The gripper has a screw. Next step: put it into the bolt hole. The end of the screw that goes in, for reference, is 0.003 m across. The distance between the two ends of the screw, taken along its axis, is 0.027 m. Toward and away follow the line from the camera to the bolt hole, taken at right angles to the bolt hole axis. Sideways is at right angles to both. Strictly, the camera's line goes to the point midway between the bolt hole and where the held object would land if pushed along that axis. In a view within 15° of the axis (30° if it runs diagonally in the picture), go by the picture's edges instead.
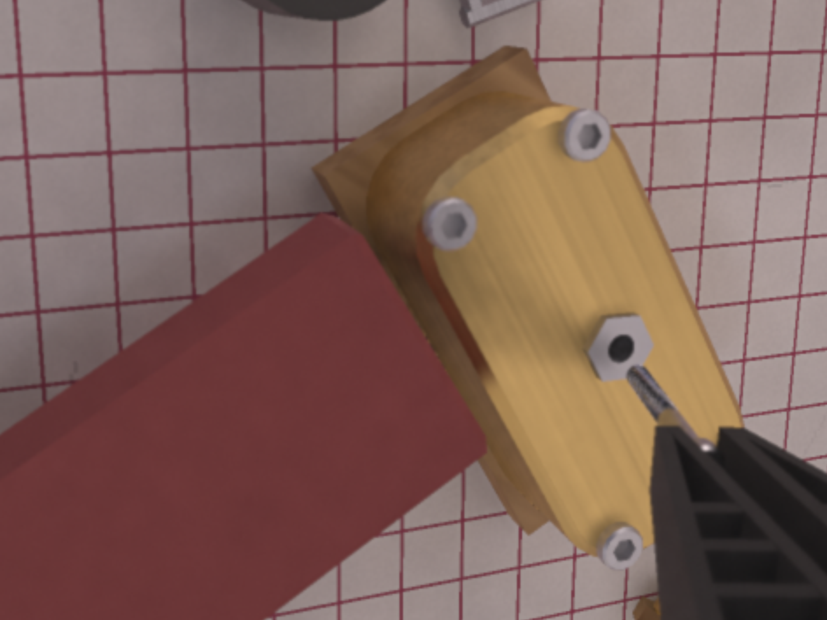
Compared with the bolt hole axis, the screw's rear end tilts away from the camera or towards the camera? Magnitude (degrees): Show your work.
Tip at [637, 374]
10 mm back along its center line: [659, 405]
If it were straight, that would be at [683, 403]
The difference has a component of 17.2 px towards the camera
At about 6.55 px/mm, that's 17.2 / 6.55 = 2.6 mm
Its rear end leans asin(2.6 / 10) = 15° that way, so its tip points away from the camera
Final answer: Towards, 15°
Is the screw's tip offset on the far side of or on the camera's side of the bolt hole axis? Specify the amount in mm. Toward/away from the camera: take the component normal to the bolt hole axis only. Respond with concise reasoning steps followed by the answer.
Tip at [637, 374], bolt hole at [621, 348]
Gap along the axis ≈ 3.7 mm
Pushed straight in, it lands at [621, 365]
Its miss has a component of 8.6 px away from the camera
Scale that way ≈ 6.14 px/mm
Offset = 8.6 / 6.14 = 1.4 mm
Final answer: Far side, 1.4 mm
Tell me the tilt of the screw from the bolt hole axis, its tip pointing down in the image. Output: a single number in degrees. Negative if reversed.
-10
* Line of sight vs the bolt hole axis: 38°
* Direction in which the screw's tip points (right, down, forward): [0.00, -0.22, 0.97]
